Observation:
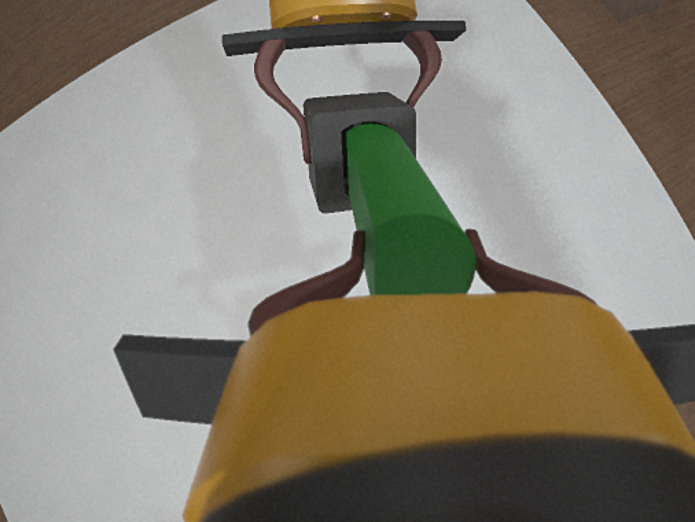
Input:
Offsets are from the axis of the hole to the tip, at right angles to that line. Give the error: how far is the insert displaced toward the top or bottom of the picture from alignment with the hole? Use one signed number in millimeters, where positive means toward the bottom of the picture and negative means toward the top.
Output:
-1.9 mm
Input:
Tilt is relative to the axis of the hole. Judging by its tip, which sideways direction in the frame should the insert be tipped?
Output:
Left
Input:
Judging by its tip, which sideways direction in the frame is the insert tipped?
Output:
Right
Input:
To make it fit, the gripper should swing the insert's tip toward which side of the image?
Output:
Left
